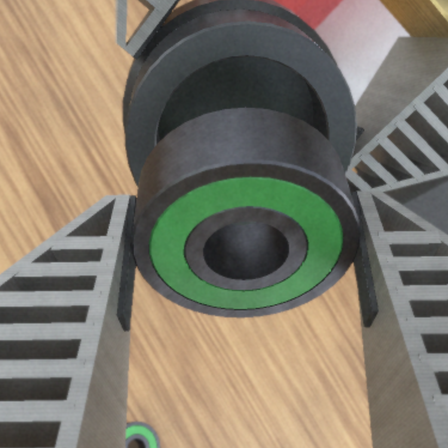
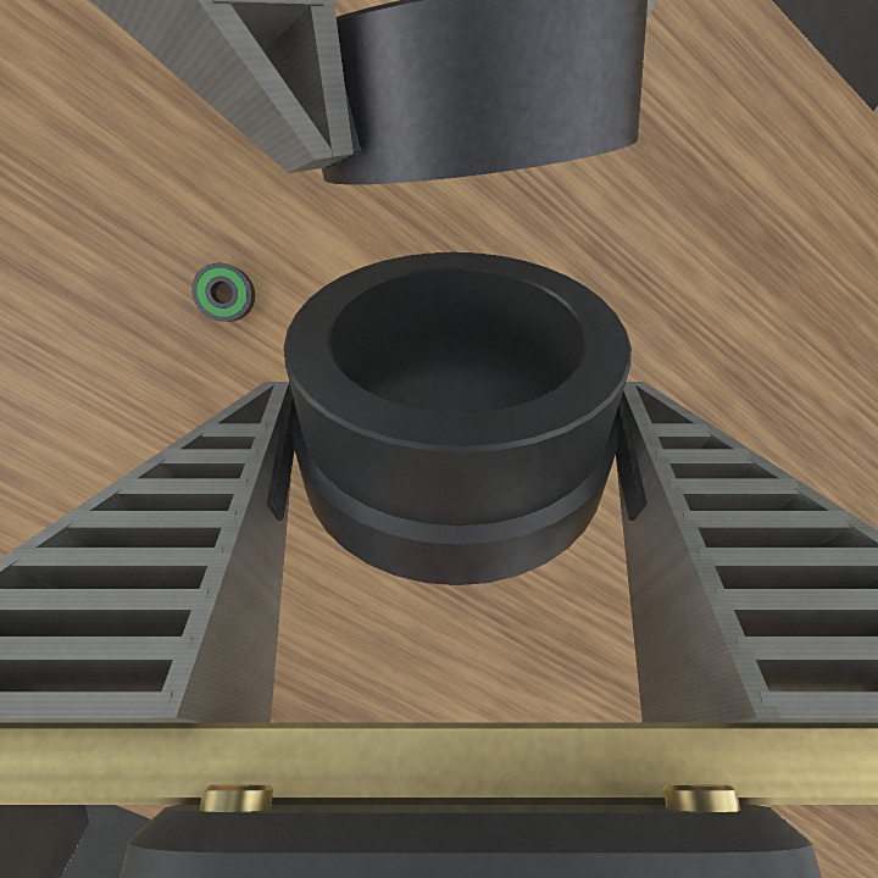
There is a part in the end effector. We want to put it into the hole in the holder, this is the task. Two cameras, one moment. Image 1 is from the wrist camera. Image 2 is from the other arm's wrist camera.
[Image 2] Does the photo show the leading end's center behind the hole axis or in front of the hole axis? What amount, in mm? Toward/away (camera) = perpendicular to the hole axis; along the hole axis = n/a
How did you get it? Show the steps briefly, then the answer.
Image 2: leading end at (475, 157), hole at (456, 327)
Image 1: leading end at (241, 197), hole at (242, 146)
Let g be the gap along the axis, d the offset away from image 2's camera, and s the offset to the right in image 2
s ≈ 1.4 mm
In image 2 it looks 17.0 mm out along the axis: 0.84 g + 0.54 d - 0.01 s = 17.0
In image 1 it looks -2.4 mm across the axis (right is positive): -0.88 d - 0.48 s = -2.4
Solving: g = 19.0 mm, d = 2.0 mm
So: 2.0 mm behind
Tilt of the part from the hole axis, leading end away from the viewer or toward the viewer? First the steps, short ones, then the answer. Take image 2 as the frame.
If it were straight, the part would be seen about 73° from end-on
It's seen about 85° from end-on
Its rear end leans 85 - 73 = 12° away from the viewer, so its leading end points toward the viewer
So: toward
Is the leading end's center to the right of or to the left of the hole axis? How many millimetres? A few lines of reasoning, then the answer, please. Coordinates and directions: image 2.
Leading end at (475, 157), hole at (456, 327)
Gap along the axis ≈ 18.9 mm
Pushed straight in, it lands at (468, 319)
Its miss has a component of 11.3 px to the right
Scale that way ≈ 7.98 px/mm
Offset = 11.3 / 7.98 = 1.4 mm
So: 1.4 mm right
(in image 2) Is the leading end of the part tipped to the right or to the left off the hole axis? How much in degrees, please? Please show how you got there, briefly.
Leading end at (475, 157)
10 mm back along its center line: (466, 34)
If it were straight, that would be at (481, 34)
The difference has a component of 14.3 px to the left
At about 11.11 px/mm, that's 14.3 / 11.11 = 1.3 mm
Its rear end leans asin(1.3 / 10) = 7° that way, so its leading end points to the right
So: 7° right
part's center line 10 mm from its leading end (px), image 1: (245, 245)
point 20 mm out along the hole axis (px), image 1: (258, 197)
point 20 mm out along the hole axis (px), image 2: (461, 151)
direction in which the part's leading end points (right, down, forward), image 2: [0.12, 0.84, 0.53]
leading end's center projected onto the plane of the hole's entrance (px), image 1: (229, 148)
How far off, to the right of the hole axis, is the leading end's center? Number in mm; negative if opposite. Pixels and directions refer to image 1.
-2.4
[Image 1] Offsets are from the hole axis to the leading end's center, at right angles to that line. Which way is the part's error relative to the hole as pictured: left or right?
Left
